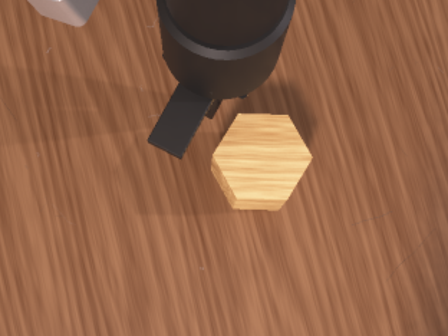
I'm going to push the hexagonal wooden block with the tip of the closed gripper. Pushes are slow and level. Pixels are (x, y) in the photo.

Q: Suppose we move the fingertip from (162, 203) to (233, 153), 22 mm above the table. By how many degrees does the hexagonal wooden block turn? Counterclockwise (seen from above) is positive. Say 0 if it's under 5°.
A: -31
